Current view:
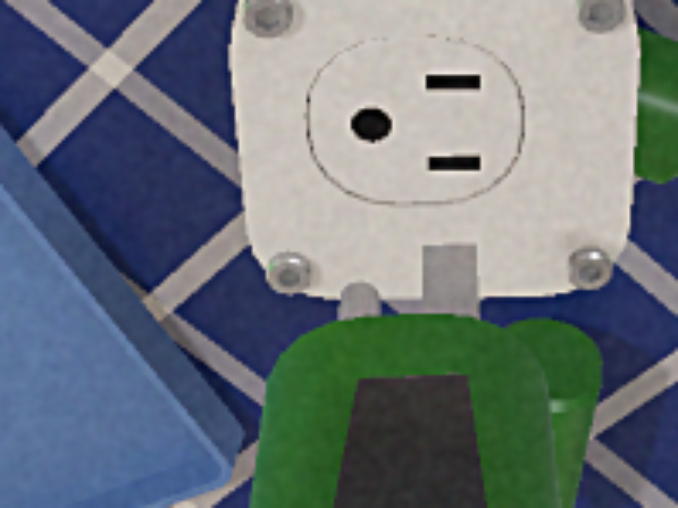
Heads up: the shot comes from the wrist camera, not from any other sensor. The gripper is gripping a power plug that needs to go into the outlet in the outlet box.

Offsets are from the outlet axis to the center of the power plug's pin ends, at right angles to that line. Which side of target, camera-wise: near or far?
Far.
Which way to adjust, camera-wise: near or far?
Near.
